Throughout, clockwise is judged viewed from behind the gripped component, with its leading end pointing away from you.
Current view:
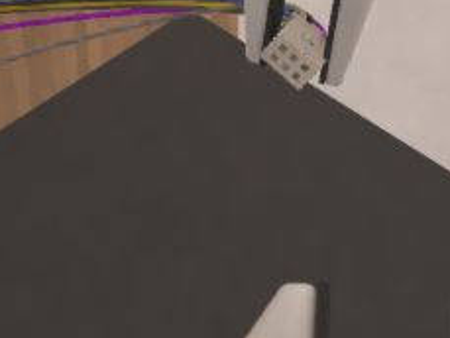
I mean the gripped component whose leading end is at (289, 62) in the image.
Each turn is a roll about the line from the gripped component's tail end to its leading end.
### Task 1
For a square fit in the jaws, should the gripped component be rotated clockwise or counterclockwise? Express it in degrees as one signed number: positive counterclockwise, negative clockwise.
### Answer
-29
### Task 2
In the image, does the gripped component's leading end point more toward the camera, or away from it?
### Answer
toward
